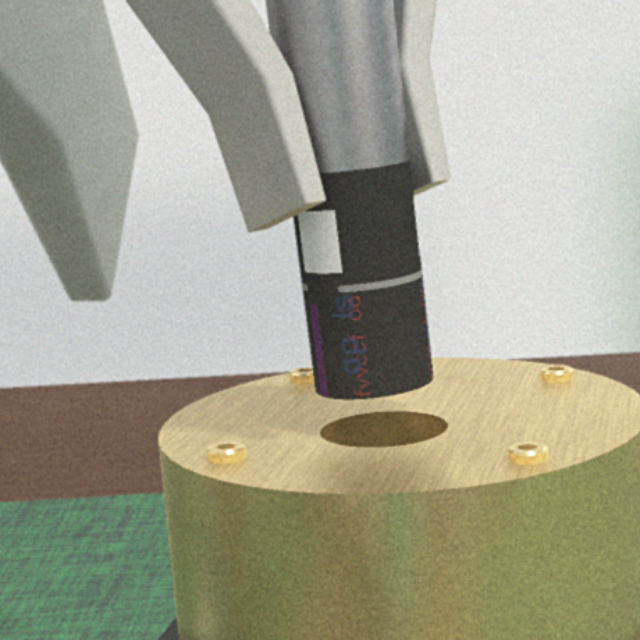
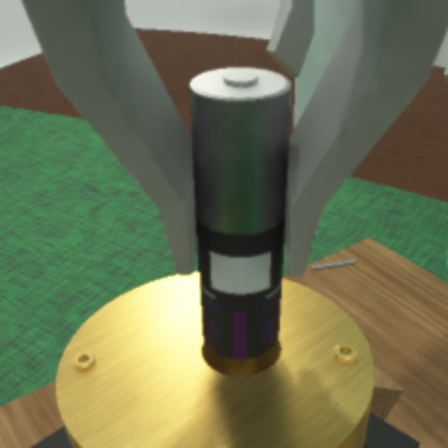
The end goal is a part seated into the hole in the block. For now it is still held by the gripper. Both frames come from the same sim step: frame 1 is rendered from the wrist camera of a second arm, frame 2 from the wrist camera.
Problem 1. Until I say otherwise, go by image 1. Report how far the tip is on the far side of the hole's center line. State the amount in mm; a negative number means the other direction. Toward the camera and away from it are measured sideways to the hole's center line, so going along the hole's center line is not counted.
1.7
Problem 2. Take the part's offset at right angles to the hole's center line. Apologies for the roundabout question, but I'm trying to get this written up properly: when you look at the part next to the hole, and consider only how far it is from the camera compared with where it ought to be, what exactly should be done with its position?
Move it closer to the camera
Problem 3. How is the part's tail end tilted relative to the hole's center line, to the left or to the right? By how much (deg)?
3° left
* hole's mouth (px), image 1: [384, 428]
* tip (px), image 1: [374, 385]
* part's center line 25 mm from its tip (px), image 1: [358, 245]
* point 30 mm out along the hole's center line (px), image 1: [373, 260]
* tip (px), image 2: [240, 332]
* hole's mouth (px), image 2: [241, 348]
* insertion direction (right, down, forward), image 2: [0.03, 0.78, 0.62]
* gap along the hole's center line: 7.5 mm
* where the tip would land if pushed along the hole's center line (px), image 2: [241, 353]
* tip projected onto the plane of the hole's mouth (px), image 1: [377, 426]
